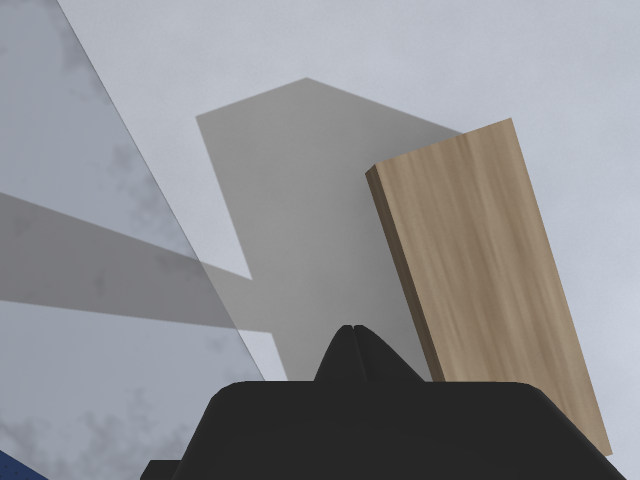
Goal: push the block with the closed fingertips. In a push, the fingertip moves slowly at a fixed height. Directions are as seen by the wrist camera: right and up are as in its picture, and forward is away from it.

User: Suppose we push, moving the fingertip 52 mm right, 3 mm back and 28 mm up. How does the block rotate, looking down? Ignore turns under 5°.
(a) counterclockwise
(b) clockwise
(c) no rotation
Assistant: b

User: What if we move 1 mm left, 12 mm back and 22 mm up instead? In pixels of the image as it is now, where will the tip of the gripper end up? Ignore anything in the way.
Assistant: (353, 289)
